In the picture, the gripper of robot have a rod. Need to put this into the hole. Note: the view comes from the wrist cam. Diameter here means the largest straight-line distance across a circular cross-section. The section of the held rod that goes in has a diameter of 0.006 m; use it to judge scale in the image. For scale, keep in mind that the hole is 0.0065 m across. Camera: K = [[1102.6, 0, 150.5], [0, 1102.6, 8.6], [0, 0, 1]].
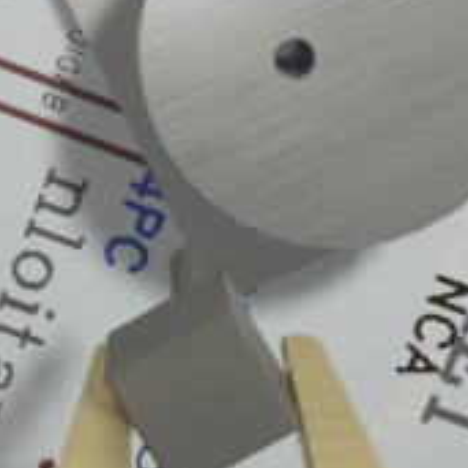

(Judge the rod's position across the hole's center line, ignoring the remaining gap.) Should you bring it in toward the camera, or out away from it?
In toward the camera
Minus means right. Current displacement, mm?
27.9 mm
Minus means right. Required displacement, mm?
-27.9 mm
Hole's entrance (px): (294, 59)
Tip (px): (187, 264)
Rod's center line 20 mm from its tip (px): (192, 313)
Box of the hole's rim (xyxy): [275, 40, 314, 78]
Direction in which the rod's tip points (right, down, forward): [-0.01, -0.12, 0.99]
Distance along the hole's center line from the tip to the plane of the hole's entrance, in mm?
Unclear from nearly end-on: about 3 to 23 mm. A look from the side would help.
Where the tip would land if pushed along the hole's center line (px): (184, 240)
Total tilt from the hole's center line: 0°
